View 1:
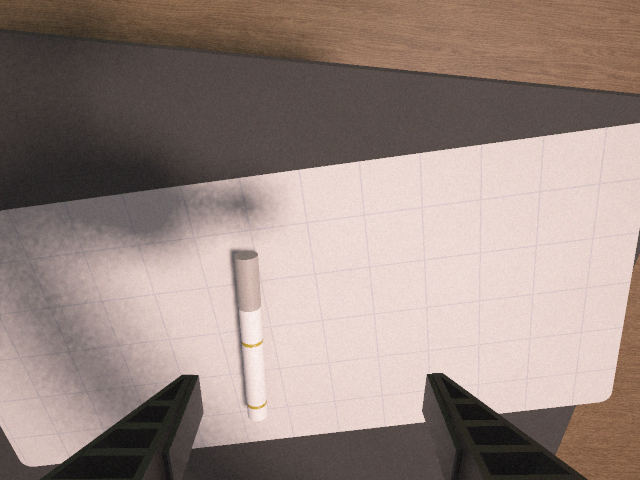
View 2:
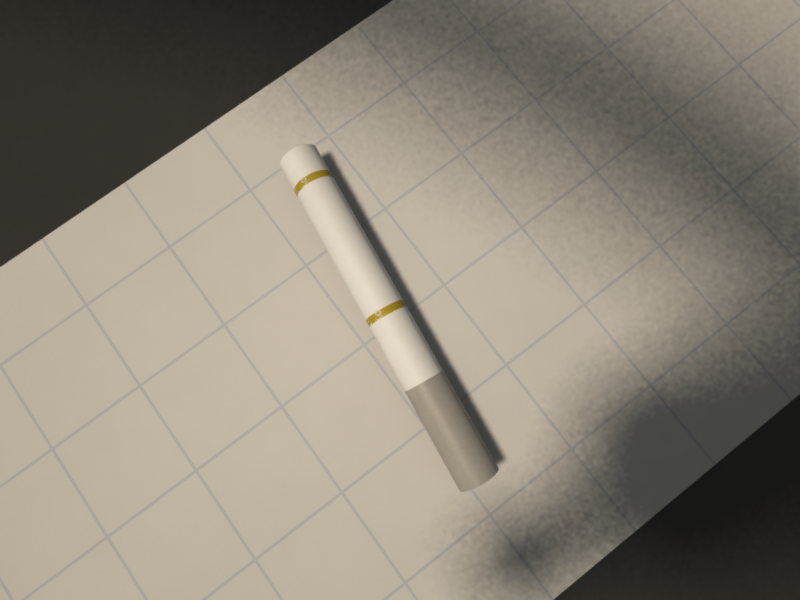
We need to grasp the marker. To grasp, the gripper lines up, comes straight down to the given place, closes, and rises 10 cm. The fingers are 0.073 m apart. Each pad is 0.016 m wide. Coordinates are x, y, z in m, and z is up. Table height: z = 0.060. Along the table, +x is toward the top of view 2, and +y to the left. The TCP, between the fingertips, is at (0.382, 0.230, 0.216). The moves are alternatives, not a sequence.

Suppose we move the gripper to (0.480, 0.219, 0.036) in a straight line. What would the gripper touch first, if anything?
The table

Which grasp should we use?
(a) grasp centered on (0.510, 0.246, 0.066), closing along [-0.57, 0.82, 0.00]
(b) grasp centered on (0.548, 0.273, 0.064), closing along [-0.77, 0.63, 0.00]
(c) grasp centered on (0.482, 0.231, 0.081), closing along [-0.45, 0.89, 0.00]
(a)

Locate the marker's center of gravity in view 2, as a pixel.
(384, 311)

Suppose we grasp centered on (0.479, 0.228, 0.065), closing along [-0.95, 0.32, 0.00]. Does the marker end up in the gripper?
Yes

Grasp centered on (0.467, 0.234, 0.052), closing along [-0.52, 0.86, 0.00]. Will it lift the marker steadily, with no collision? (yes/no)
no

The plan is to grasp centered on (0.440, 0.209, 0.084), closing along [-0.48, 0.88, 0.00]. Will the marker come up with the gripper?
No

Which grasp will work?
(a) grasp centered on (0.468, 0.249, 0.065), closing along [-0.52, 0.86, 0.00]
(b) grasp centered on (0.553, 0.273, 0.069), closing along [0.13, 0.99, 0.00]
(a)
